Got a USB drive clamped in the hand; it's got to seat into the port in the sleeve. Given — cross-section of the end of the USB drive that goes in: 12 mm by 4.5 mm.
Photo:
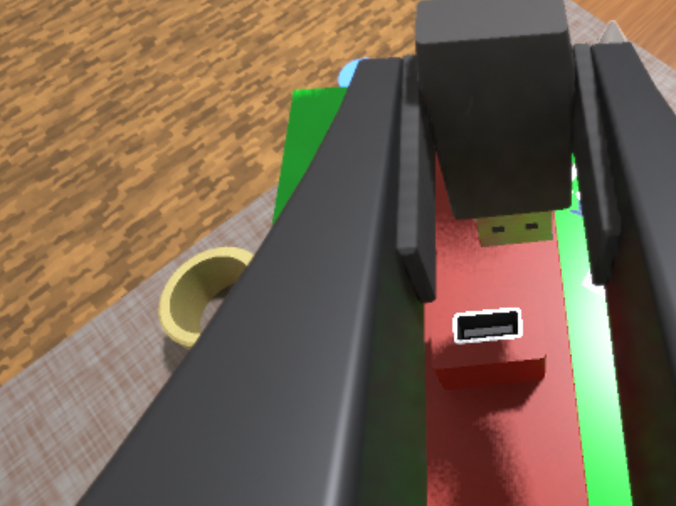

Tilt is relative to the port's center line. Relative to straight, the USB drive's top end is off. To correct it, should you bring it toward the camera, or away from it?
toward
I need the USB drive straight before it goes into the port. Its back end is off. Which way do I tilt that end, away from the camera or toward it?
Toward the camera.
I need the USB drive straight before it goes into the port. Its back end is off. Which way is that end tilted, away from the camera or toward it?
Away from the camera.
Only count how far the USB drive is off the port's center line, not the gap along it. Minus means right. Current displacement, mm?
-7.0 mm
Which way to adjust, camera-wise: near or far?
Near.
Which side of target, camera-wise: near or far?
Far.
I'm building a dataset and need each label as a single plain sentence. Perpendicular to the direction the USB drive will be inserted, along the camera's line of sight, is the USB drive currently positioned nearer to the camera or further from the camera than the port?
It is positioned further from the camera.
